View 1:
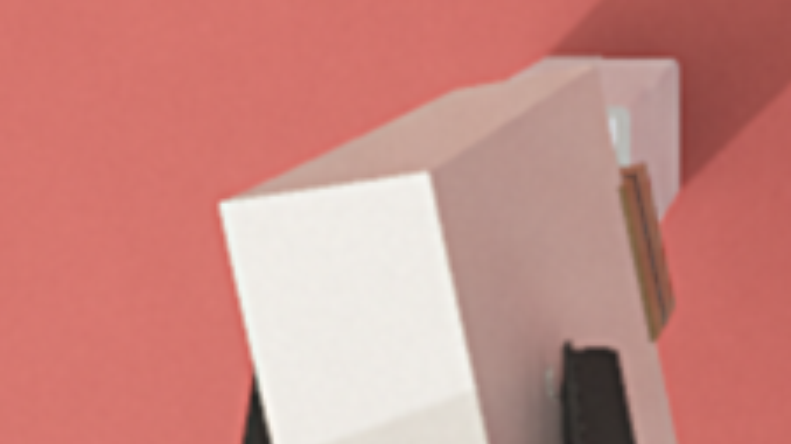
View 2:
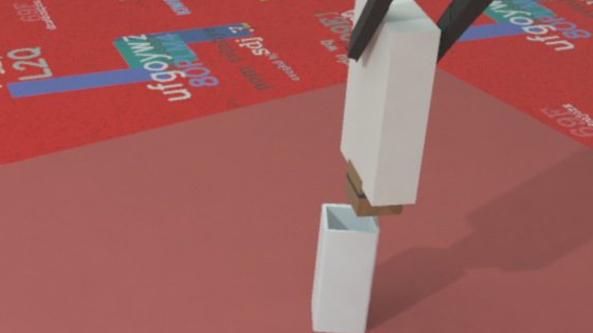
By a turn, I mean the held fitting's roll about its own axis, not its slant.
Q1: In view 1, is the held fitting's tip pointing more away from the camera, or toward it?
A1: away

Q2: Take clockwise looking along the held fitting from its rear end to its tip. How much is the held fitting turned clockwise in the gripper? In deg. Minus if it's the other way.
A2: -12
